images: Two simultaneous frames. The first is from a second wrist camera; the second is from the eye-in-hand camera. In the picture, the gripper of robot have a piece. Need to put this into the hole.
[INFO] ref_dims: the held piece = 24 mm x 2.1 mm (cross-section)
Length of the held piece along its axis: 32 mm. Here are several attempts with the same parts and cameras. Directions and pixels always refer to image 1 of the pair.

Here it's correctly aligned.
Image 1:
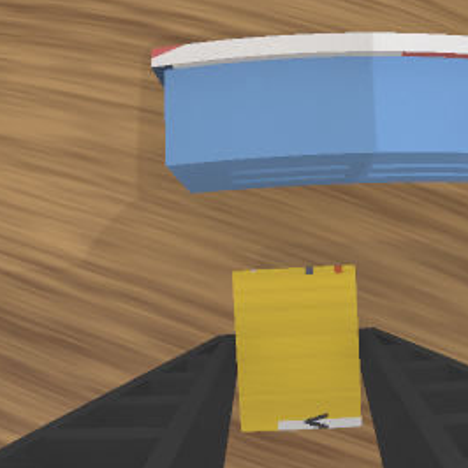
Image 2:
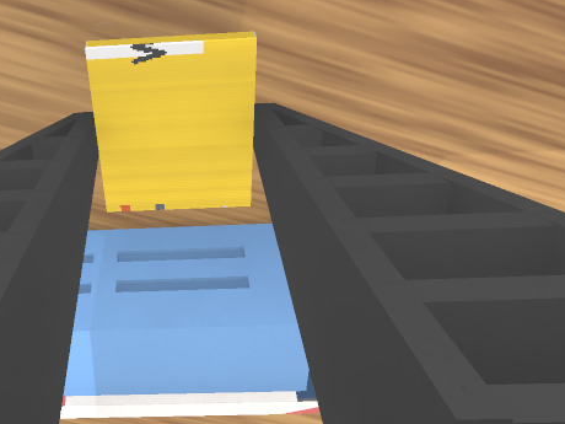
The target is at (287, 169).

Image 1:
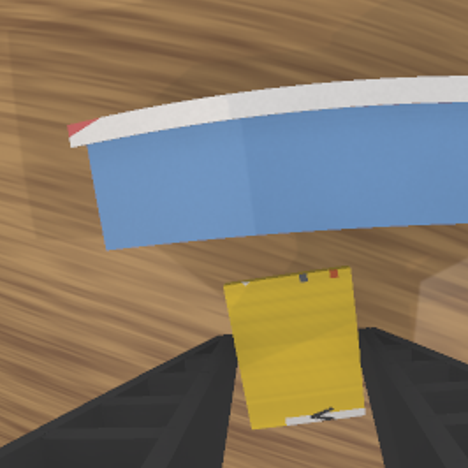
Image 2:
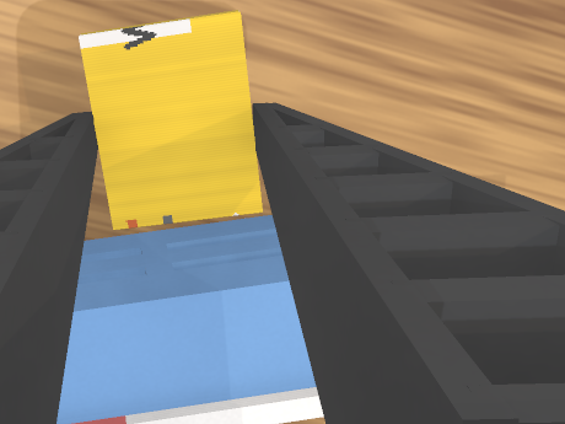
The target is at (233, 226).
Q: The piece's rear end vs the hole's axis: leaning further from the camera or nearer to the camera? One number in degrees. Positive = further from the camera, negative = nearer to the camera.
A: -1

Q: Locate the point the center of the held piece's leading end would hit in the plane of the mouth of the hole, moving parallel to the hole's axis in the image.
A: (281, 225)

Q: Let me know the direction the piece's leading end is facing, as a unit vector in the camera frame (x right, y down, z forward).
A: [-0.16, -0.91, -0.38]

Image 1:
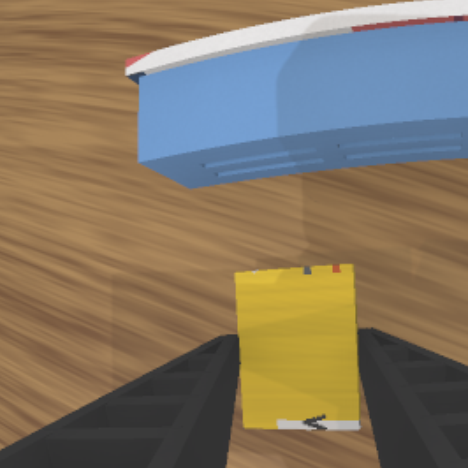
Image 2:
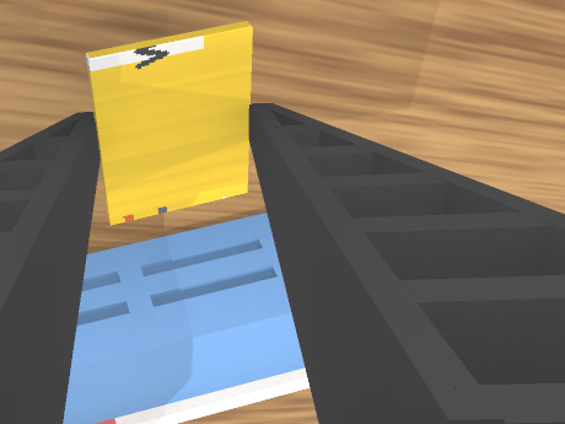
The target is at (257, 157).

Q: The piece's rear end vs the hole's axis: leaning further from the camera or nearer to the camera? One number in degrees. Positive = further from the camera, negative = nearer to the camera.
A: 2

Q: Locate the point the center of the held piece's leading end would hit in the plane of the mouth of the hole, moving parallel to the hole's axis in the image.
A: (286, 153)

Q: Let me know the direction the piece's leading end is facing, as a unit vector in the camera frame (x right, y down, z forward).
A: [-0.05, -1.00, -0.06]

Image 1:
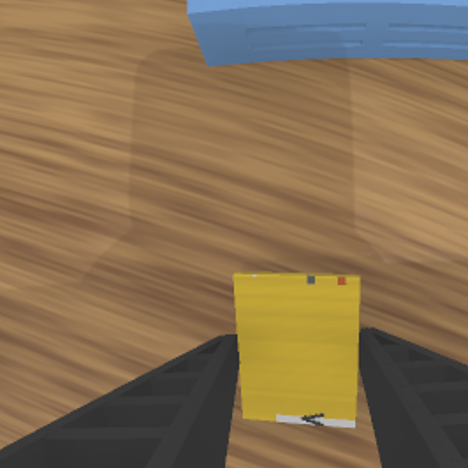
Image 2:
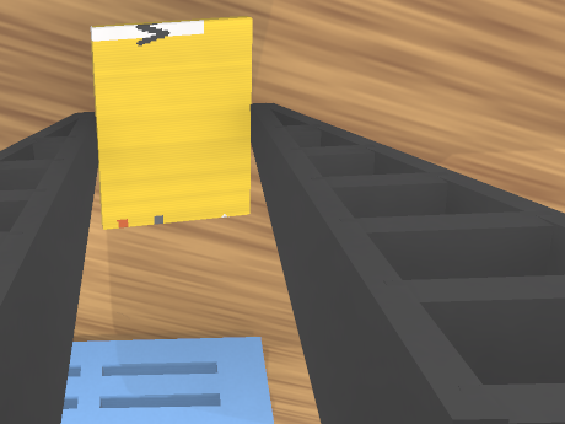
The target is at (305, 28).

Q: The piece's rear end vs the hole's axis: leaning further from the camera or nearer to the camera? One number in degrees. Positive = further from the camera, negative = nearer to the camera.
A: 19

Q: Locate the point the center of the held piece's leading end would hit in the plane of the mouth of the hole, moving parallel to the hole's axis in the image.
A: (279, 30)

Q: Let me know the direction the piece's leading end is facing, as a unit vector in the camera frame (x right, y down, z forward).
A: [-0.05, -0.92, -0.39]

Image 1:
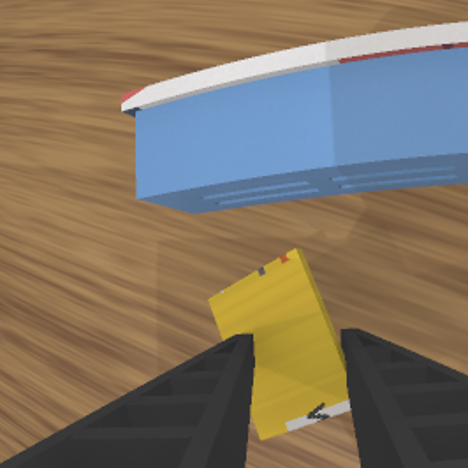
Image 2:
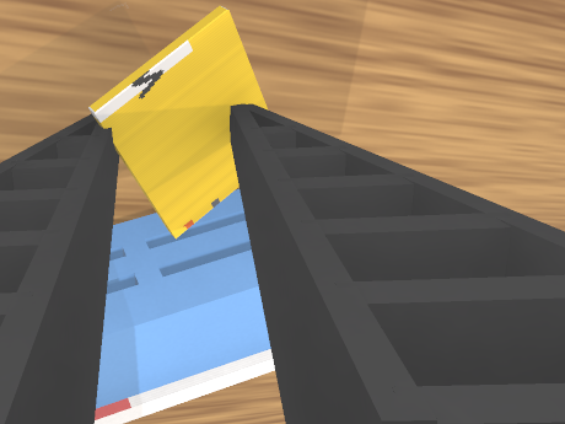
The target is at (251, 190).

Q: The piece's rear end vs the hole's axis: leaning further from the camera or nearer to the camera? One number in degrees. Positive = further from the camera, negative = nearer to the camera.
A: -11

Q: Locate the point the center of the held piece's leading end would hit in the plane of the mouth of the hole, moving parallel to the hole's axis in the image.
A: (247, 188)

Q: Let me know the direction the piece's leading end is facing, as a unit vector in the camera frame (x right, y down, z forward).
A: [-0.35, -0.93, 0.12]
